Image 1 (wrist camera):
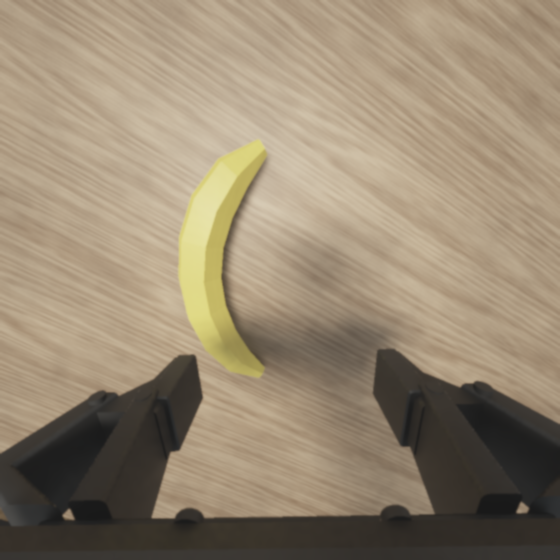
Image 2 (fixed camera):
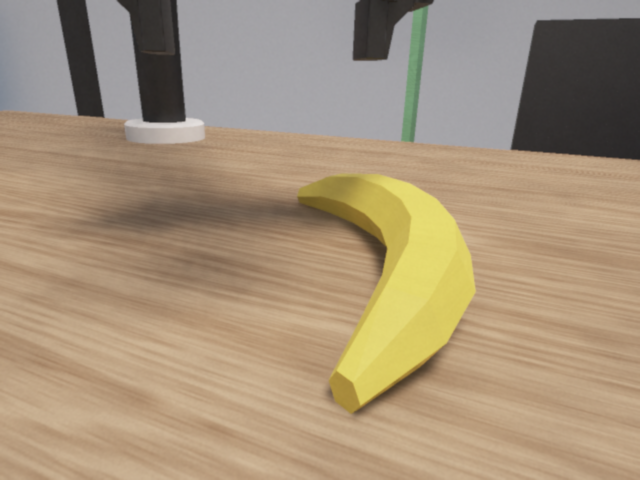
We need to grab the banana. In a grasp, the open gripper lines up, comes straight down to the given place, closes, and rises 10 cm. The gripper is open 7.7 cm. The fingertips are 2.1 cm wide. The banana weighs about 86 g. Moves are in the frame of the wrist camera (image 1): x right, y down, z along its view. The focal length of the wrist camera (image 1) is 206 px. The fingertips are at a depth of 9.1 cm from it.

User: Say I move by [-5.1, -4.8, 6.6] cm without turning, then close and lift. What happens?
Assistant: It's held firmly, and lifts cleanly.

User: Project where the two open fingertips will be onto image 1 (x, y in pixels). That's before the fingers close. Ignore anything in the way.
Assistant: [166, 273] and [266, 269]
